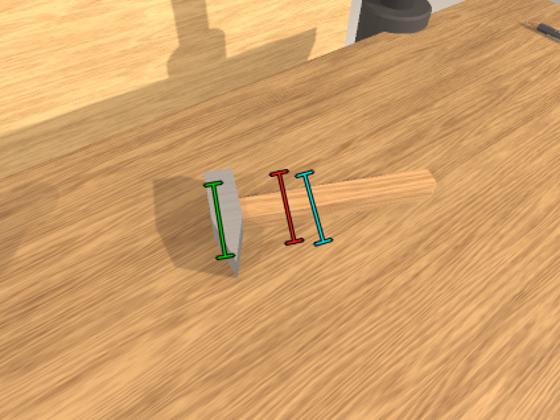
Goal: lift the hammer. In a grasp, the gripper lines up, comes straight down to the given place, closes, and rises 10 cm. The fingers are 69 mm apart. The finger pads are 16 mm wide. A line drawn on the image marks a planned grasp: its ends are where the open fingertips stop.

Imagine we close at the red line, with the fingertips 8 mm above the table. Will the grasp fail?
No.
